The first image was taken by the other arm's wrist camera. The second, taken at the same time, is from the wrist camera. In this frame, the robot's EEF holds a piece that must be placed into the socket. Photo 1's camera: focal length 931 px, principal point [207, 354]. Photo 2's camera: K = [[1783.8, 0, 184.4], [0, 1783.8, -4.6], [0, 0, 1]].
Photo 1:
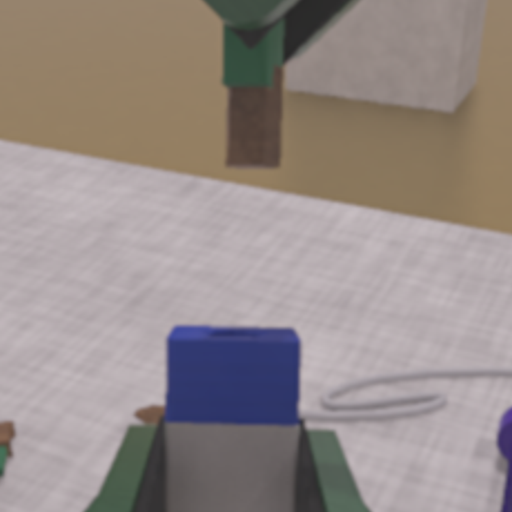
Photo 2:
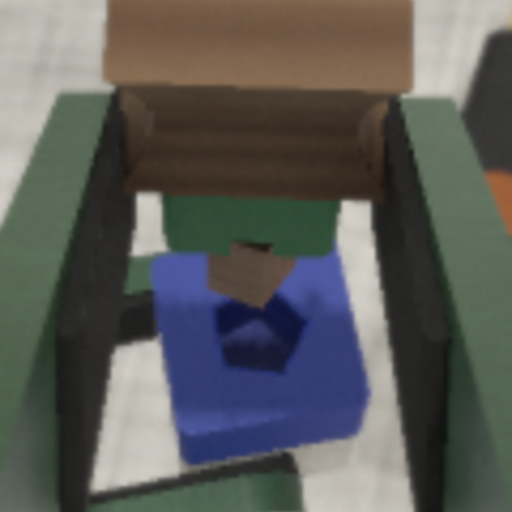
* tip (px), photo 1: [250, 167]
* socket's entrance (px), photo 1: [234, 332]
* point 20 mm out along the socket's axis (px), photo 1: [237, 187]
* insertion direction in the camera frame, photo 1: [-0.02, 0.99, 0.13]
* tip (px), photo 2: [247, 265]
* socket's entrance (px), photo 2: [258, 328]
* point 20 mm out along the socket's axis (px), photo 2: [264, 253]
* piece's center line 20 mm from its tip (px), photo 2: [252, 170]
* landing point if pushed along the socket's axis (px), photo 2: [243, 349]
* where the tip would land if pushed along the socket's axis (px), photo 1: [246, 334]
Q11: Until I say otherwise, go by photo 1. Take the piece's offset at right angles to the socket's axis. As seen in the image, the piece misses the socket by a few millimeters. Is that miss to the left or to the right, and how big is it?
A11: To the right, 2 mm
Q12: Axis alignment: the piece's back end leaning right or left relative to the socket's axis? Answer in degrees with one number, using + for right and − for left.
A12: 0
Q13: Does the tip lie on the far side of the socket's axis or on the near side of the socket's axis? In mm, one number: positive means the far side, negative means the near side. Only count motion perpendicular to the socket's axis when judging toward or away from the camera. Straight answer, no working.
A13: -2
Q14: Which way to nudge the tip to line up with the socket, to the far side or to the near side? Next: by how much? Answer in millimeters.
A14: 2 mm to the far side
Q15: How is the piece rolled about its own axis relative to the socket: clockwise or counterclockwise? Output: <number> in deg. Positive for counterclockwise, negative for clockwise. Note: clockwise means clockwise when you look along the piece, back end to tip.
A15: -12
